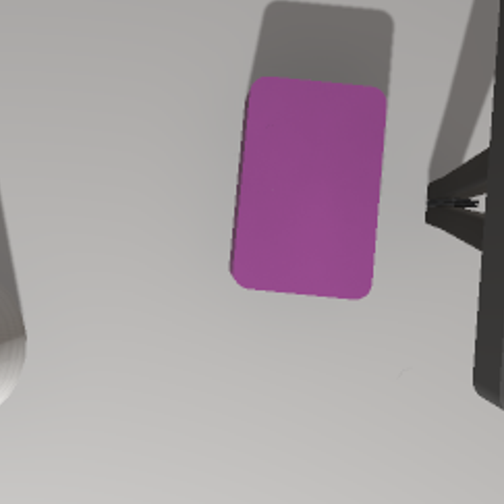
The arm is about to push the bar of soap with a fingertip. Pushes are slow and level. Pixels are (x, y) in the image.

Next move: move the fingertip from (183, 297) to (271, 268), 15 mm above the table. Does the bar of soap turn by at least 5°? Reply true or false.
true
